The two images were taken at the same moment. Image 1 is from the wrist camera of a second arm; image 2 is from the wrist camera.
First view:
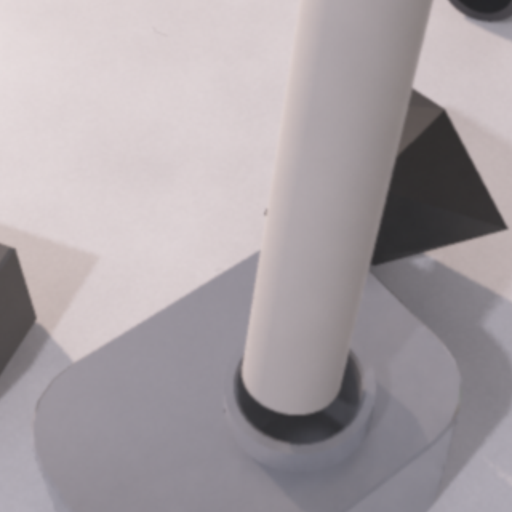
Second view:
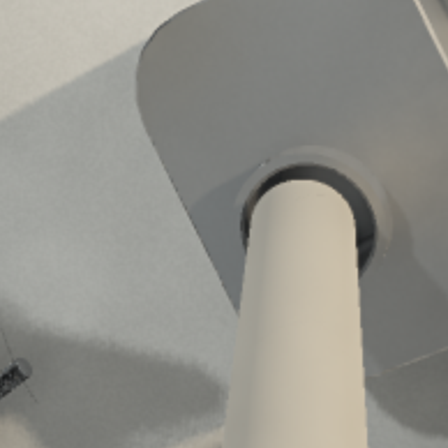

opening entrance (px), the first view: x=299, y=384
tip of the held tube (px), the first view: x=291, y=375
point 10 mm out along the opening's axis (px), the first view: x=300, y=347
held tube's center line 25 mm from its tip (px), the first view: x=317, y=243
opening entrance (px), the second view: x=307, y=230
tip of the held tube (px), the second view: x=302, y=227
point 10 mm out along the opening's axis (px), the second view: x=294, y=250
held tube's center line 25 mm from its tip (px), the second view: x=299, y=315
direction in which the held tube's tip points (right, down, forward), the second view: [0.12, -0.32, 0.94]
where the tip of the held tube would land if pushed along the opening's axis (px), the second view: x=306, y=221
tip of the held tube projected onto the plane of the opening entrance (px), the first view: x=291, y=386
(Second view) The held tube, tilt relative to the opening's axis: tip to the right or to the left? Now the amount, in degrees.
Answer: left, 9.6°
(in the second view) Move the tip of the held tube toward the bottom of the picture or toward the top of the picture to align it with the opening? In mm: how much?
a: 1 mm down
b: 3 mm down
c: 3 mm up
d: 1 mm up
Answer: a
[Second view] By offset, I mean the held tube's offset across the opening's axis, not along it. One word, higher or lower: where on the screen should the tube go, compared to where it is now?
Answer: lower
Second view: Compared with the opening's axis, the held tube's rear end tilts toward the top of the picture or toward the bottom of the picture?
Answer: down
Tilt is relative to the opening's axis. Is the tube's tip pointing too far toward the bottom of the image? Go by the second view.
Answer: No
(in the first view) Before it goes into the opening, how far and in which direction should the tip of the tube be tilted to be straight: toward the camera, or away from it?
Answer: 11.3° away from the camera
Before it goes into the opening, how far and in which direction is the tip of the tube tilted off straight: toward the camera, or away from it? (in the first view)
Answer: 11.3° toward the camera
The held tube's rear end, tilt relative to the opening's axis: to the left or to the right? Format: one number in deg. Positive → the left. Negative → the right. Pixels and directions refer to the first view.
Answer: -6.8
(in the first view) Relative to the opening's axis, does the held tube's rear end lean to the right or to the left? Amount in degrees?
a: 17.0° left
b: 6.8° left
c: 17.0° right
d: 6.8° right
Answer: d
